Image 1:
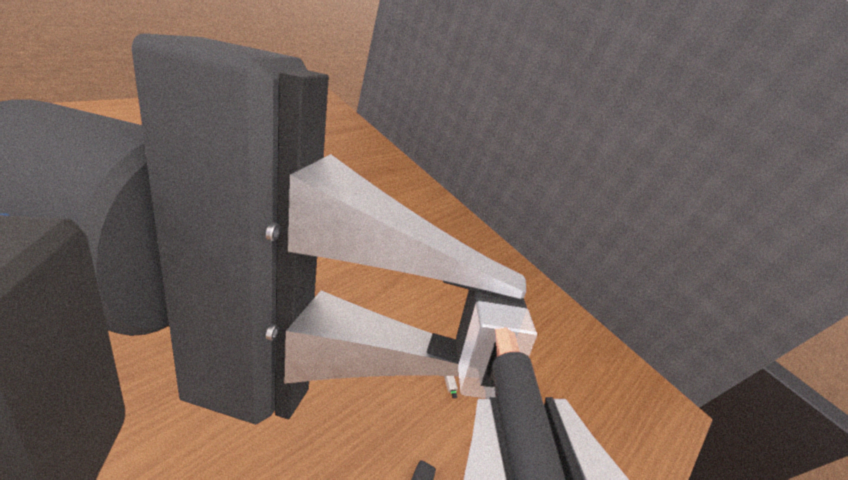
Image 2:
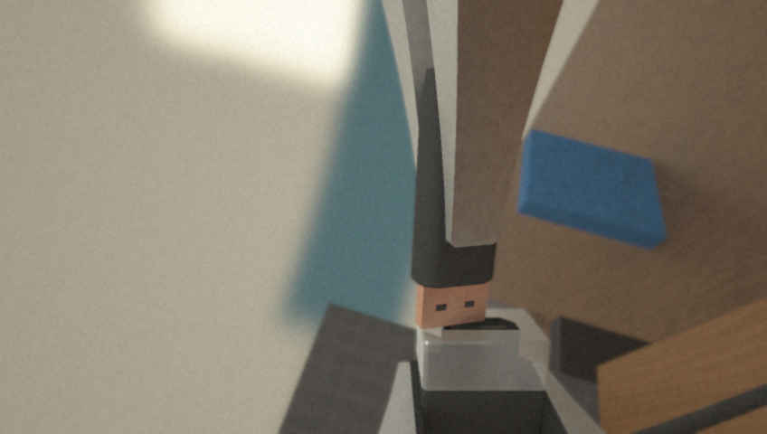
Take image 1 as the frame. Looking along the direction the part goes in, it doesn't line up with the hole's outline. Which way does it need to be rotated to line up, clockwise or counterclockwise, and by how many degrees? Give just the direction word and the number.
clockwise 18.2
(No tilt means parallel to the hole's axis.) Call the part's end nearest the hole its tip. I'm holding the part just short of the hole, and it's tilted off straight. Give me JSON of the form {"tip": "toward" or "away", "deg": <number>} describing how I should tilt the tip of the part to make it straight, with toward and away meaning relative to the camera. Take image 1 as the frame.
{"tip": "away", "deg": 1.8}
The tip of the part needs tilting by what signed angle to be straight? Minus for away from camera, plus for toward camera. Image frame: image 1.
-1.8°
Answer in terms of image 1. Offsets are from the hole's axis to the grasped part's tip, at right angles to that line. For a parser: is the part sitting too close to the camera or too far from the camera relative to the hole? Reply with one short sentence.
It is too close to the camera.
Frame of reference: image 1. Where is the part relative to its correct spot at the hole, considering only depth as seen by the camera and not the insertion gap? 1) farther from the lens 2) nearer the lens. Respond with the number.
2
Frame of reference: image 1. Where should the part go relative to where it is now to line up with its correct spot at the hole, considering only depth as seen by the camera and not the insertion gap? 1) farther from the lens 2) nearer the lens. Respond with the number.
1
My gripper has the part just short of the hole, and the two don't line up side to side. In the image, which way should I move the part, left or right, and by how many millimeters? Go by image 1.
Left, 3.0 mm
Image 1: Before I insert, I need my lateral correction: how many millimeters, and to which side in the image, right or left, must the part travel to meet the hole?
3.0 mm, left
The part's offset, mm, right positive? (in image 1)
3.0 mm
